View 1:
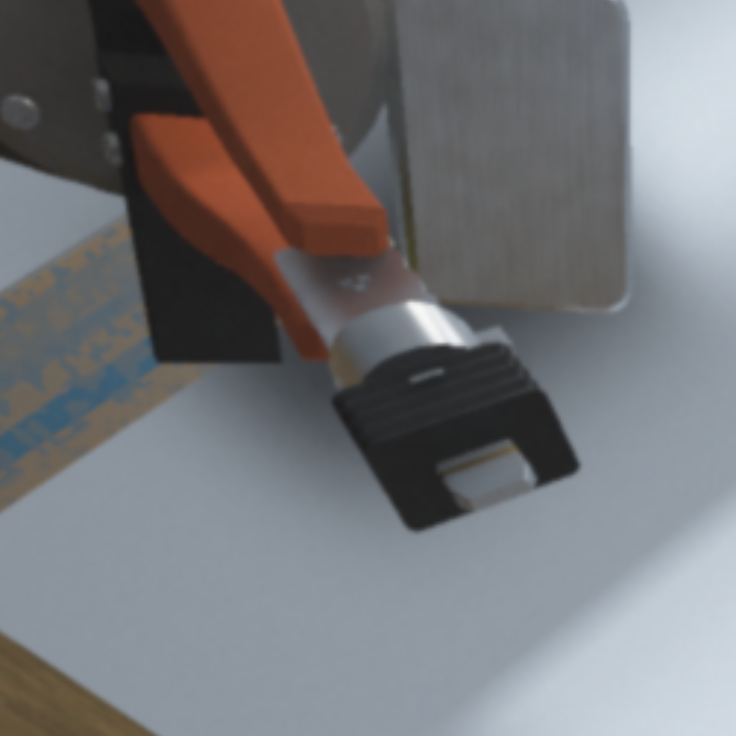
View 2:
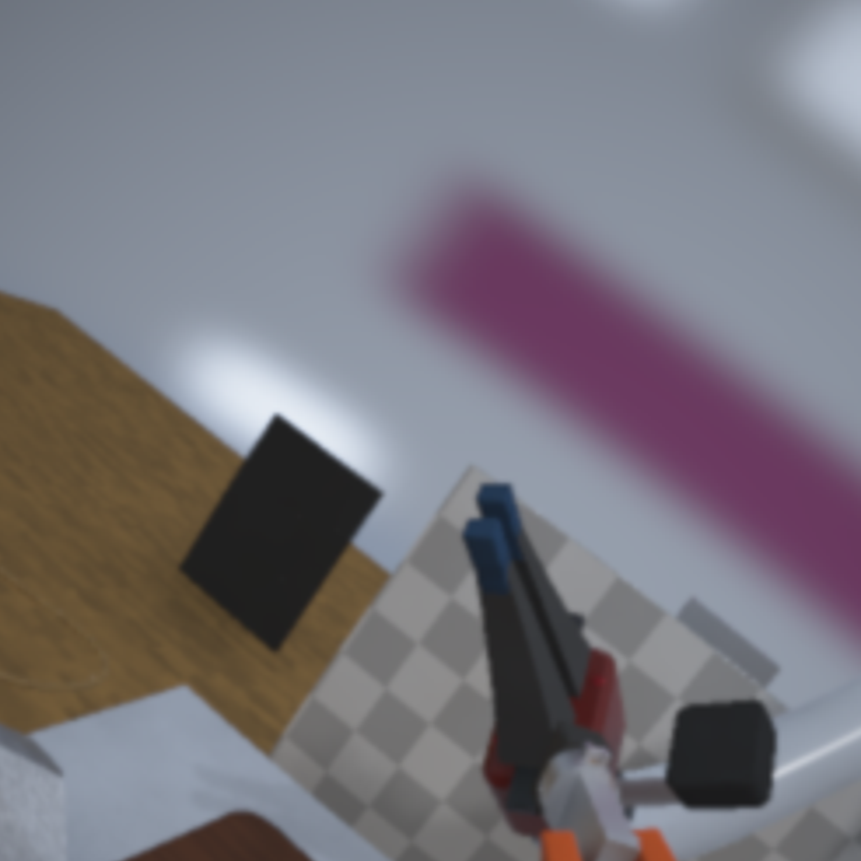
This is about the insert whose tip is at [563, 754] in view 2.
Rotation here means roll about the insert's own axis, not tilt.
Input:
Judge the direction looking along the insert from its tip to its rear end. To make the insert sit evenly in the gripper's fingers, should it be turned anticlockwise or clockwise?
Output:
clockwise
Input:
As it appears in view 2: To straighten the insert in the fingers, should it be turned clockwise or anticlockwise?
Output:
anticlockwise
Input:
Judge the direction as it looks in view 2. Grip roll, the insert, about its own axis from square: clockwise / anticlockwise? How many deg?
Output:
clockwise, 20°
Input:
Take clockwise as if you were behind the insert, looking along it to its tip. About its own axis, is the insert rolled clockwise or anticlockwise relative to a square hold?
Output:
clockwise
